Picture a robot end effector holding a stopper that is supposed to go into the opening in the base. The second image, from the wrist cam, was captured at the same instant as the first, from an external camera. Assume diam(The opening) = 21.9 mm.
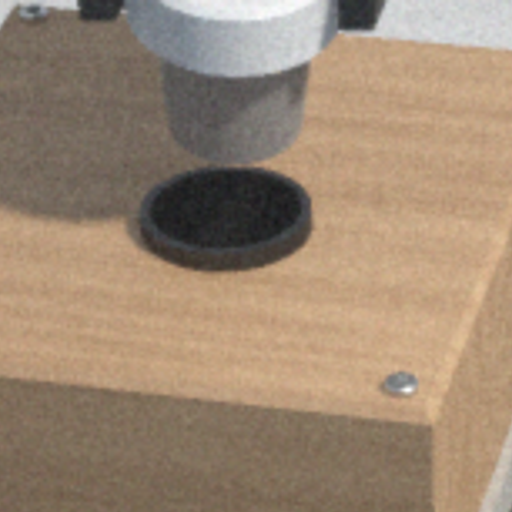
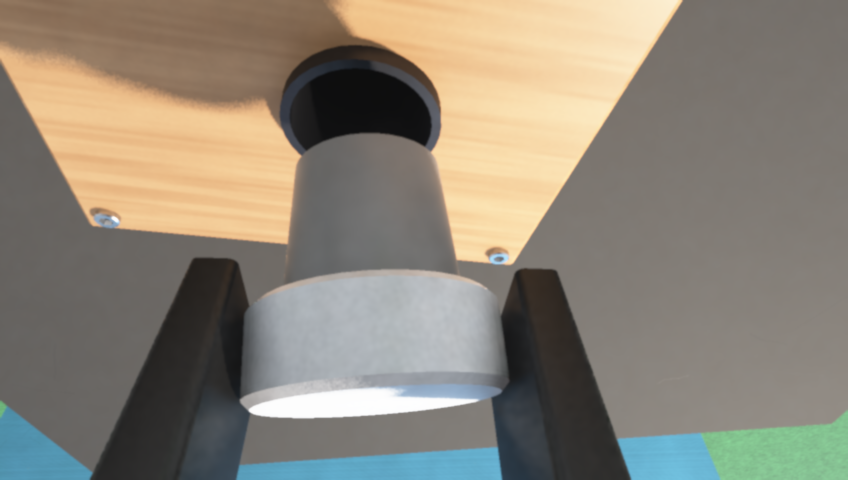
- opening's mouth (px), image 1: (225,208)
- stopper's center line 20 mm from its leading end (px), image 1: (235,4)
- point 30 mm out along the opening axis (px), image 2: (349,298)

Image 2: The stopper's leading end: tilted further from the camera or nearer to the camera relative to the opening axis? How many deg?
nearer, 10.8 degrees

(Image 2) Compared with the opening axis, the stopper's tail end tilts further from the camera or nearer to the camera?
further
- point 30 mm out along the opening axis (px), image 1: (213,15)
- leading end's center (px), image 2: (367,173)

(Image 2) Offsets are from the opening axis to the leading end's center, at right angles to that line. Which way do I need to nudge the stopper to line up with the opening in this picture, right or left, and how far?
Left, 1.4 mm

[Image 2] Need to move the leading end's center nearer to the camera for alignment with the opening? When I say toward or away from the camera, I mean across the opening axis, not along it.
no

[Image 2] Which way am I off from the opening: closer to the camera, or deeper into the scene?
Closer to the camera.
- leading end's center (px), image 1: (235,118)
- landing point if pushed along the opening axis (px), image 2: (371,110)
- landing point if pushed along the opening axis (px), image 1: (239,197)

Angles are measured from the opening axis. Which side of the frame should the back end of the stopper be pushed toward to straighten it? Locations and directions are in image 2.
Left

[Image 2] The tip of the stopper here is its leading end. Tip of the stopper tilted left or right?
Left
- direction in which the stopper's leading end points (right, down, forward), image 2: [-0.08, -0.92, 0.38]
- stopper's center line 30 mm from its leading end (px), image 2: (378,400)
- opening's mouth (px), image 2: (361,126)
